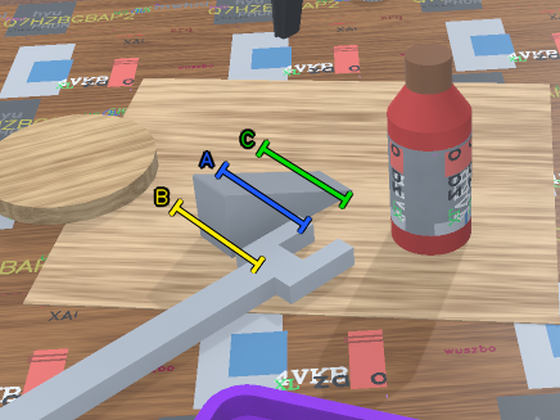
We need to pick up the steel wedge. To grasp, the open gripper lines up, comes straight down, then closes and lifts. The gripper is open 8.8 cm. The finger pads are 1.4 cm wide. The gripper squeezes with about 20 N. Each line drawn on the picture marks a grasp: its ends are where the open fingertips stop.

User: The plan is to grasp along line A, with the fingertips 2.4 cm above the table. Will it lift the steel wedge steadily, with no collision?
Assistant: Yes.
